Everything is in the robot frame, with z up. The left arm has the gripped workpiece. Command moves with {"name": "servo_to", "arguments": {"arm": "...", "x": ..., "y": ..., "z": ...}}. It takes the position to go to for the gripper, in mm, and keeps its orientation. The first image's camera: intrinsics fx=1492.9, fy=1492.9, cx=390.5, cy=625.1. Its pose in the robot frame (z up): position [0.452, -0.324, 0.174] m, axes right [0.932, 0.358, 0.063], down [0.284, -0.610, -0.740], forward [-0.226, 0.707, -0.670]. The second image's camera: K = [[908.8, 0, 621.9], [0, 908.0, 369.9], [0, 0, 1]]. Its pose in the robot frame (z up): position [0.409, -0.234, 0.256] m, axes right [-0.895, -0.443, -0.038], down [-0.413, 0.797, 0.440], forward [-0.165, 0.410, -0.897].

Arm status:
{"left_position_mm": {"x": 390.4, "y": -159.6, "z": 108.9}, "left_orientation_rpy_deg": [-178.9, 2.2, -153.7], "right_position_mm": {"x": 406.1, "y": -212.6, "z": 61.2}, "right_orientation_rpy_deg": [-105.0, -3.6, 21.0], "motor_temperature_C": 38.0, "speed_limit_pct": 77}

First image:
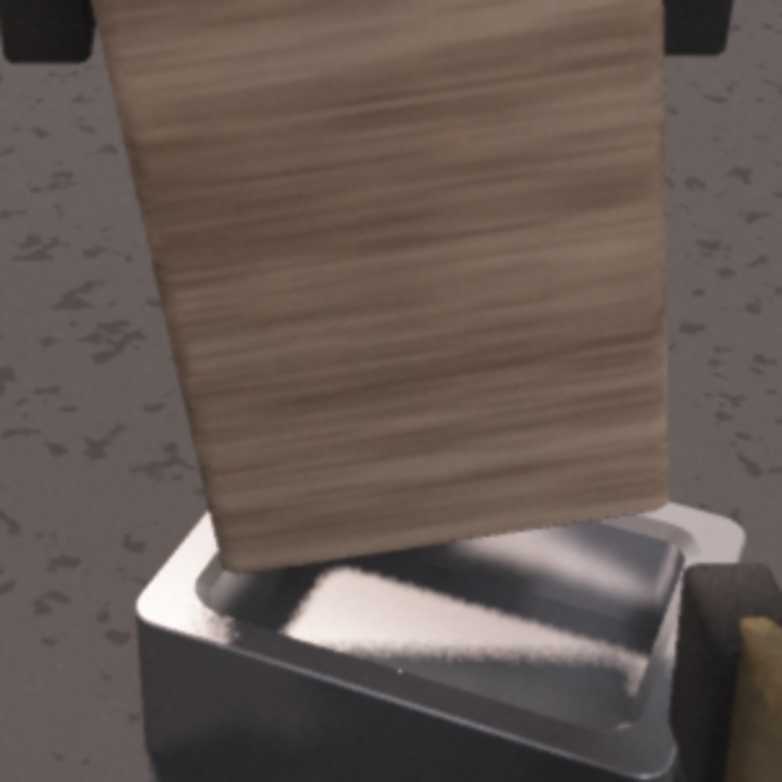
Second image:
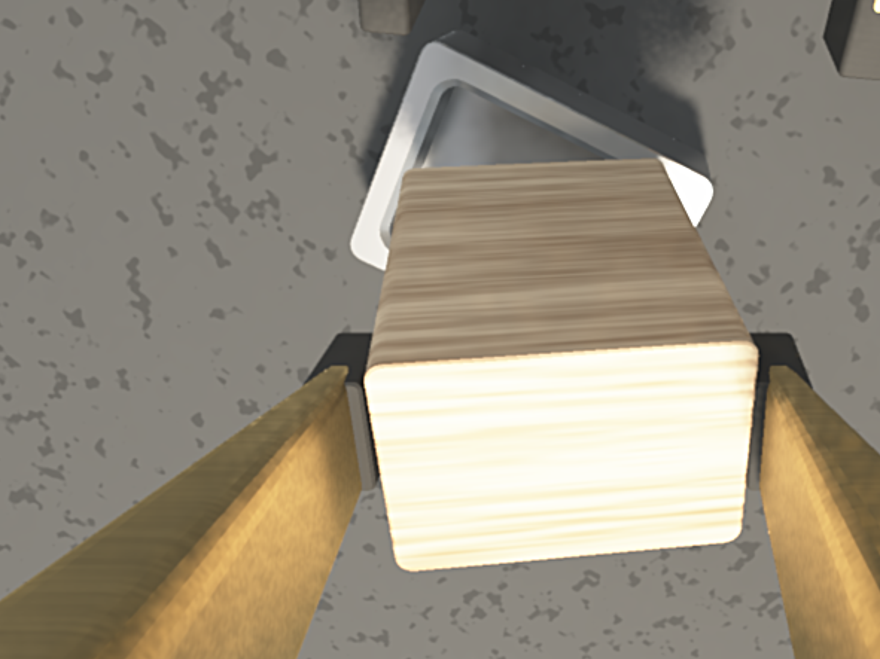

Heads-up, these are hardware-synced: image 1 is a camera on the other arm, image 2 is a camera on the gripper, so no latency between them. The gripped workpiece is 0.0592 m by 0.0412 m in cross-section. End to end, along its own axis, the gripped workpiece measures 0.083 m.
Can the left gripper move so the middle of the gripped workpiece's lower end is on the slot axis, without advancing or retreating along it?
{"name": "servo_to", "arguments": {"arm": "left", "x": 395.5, "y": -158.4, "z": 108.9}}
